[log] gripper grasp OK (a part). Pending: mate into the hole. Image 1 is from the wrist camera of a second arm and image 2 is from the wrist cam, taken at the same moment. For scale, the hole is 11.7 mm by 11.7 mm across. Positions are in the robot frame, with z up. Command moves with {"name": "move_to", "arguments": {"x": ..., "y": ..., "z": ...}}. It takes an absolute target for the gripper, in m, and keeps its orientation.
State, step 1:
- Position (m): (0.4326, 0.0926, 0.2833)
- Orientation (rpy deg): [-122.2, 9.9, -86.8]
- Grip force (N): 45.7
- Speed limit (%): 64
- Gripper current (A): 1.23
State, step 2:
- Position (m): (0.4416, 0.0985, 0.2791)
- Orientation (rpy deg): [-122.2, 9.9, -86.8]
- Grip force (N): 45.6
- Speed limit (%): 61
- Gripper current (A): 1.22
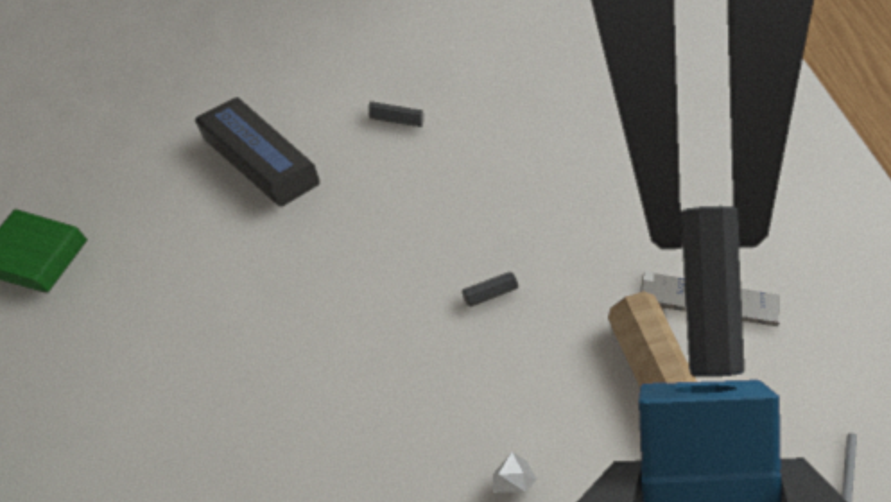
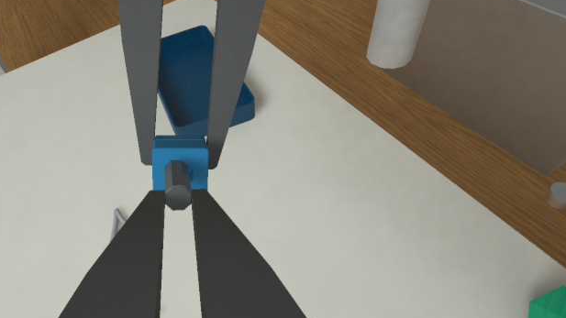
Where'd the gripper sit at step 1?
(0.4326, 0.0926, 0.2833)

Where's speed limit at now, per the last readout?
61%

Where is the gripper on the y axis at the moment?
0.0985
